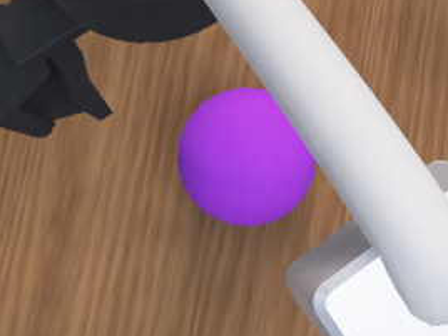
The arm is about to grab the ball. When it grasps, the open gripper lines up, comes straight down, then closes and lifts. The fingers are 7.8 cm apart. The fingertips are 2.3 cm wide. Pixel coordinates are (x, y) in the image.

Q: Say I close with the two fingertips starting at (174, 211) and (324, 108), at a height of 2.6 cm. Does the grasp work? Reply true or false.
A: true
